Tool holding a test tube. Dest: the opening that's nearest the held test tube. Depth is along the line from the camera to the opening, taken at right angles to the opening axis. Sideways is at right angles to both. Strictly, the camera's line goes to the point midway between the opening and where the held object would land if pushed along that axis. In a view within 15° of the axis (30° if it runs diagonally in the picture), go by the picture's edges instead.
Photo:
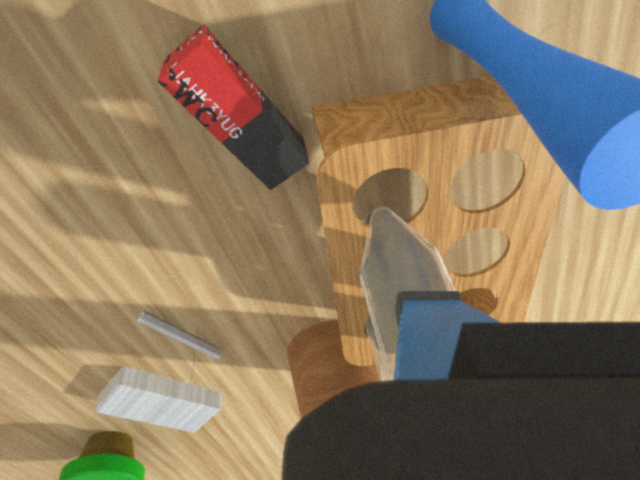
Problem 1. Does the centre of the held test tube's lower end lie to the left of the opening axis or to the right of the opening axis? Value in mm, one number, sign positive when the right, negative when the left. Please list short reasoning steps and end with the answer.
Tip at (380, 213), opening at (390, 201)
Gap along the axis ≈ 5.4 mm
Pushed straight in, it lands at (376, 202)
Its miss has a component of 13.5 px to the left
Scale that way ≈ 3.25 px/mm
Offset = 13.5 / 3.25 = 4.2 mm
Answer: -4.2

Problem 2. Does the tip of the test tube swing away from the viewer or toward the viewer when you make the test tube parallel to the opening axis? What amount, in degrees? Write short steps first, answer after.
Tip at (380, 213)
20 mm back along its center line: (399, 266)
If it were straight, that would be at (398, 258)
The difference has a component of 8.8 px away from the viewer
At about 2.5 px/mm, that's 8.8 / 2.5 = 3.5 mm
Its rear end leans asin(3.5 / 20) = 10° that way, so its tip points toward the viewer
Answer: Away, 10°
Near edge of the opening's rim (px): (379, 171)
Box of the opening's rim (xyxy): [352, 168, 428, 230]
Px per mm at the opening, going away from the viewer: 2.5
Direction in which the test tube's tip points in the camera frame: [-0.18, -0.76, 0.62]
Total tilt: 10°
